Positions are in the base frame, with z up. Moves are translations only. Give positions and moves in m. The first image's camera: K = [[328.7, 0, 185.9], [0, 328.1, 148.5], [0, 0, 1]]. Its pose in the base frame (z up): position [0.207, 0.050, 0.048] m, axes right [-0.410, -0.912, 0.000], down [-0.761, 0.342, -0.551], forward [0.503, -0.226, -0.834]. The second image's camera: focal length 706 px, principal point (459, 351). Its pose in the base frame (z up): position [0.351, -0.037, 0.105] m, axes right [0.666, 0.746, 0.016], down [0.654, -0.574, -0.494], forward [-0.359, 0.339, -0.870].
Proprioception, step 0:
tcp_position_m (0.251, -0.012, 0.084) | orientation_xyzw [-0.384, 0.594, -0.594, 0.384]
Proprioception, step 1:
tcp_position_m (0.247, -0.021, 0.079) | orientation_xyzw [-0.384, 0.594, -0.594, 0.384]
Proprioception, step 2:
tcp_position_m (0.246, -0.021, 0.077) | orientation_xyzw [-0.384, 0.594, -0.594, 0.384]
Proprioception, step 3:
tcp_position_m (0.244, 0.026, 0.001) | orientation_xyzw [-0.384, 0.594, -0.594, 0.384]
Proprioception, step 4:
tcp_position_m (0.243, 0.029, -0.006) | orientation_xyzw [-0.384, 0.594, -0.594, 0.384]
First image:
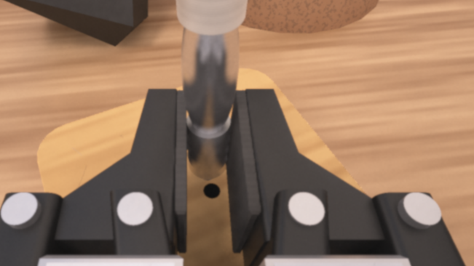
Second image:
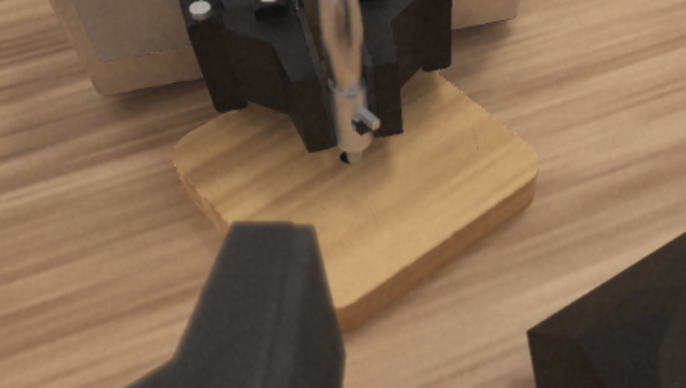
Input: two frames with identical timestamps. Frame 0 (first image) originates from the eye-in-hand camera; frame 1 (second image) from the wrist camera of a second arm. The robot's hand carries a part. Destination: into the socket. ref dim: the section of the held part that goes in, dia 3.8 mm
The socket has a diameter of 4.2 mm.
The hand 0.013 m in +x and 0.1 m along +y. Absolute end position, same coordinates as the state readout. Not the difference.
(0.256, 0.129, -0.006)
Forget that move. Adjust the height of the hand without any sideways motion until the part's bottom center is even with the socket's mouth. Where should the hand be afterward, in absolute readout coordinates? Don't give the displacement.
(0.243, 0.029, -0.009)
